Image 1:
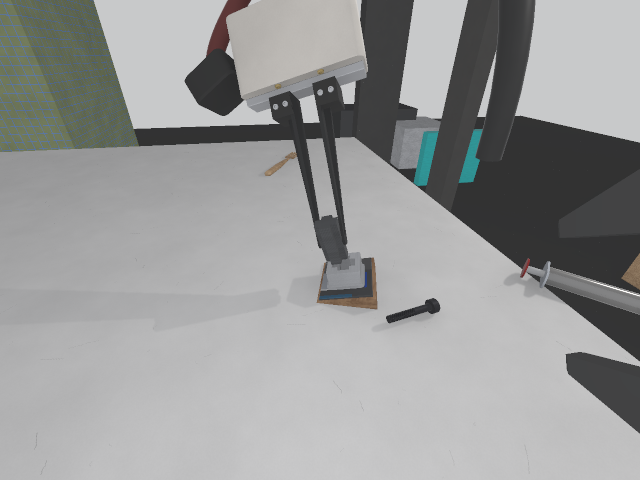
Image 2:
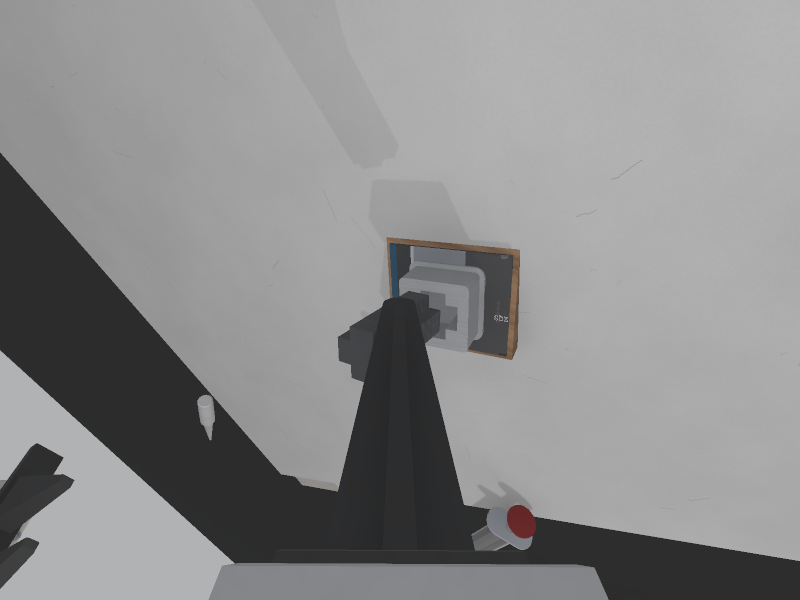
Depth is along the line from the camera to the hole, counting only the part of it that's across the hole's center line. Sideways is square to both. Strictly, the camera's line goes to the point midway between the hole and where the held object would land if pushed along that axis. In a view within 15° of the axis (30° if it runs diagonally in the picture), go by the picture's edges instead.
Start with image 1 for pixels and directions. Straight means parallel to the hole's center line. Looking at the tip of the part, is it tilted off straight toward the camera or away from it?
Away

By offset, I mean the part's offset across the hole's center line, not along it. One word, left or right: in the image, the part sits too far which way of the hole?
left

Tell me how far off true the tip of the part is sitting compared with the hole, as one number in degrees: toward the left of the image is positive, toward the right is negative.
-5°

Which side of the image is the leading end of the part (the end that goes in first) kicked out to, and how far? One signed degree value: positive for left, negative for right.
-5°

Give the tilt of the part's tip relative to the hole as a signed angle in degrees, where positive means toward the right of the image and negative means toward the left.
+5°

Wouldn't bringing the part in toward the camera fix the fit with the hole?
No

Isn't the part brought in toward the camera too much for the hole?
Yes

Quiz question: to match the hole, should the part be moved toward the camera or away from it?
Away from it
